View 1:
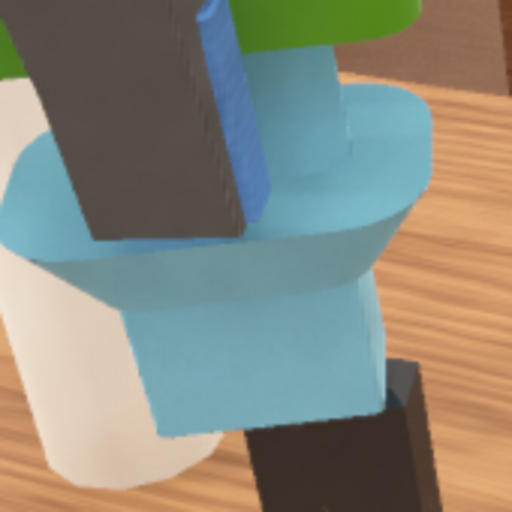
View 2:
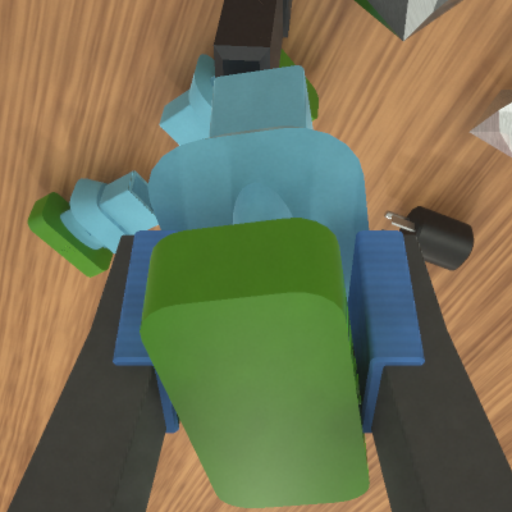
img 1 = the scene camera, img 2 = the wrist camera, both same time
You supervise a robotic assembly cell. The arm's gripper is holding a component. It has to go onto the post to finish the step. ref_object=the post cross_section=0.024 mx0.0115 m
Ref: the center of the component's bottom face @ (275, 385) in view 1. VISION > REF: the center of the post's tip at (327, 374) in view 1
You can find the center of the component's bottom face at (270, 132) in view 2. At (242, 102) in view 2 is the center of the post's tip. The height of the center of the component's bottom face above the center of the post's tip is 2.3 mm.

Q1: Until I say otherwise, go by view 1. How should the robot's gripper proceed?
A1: Swing the component's back end 4° further from the camera, pivoting on its leading end. Roll it 9° clockwise, as seen from its back end. Shift the component 7 mm to the right and 4 mm further from the camera. Then guide it straight on.

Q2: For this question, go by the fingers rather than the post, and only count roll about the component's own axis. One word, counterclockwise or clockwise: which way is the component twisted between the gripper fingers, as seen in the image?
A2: counterclockwise

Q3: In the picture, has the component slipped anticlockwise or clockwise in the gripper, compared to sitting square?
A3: anticlockwise
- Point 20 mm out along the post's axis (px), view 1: (304, 253)
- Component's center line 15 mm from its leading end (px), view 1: (253, 299)
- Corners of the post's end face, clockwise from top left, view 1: (265, 360), (401, 358), (391, 388), (252, 389)
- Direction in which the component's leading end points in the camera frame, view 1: [0.07, 0.78, 0.62]
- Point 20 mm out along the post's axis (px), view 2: (231, 162)
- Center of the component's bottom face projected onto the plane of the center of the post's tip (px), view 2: (270, 125)
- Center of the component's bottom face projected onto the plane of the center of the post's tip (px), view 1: (278, 399)

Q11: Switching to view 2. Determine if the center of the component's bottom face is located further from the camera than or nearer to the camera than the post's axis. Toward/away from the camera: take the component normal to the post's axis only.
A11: Further

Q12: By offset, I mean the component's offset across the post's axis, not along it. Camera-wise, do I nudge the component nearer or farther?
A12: nearer
